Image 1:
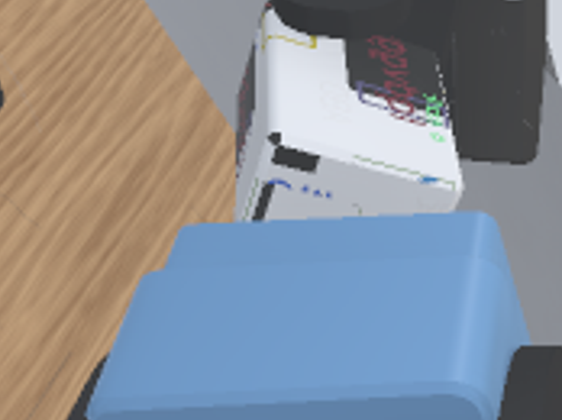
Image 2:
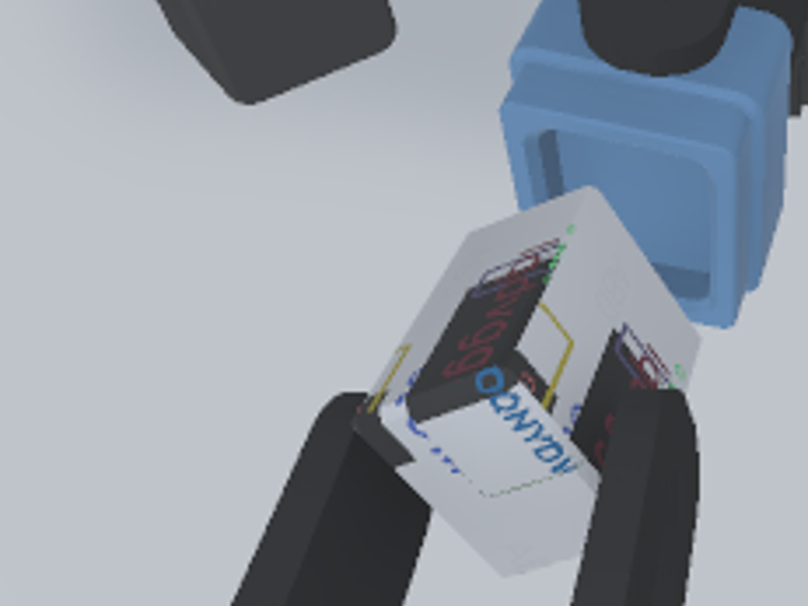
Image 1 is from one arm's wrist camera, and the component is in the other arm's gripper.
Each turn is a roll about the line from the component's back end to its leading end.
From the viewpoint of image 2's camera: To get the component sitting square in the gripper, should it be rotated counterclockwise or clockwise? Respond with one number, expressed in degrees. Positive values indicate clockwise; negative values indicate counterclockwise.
21

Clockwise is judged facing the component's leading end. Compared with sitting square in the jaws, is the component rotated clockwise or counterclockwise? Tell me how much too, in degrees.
Clockwise, 21 degrees

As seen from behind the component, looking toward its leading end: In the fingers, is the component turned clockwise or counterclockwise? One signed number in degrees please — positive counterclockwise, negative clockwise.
21
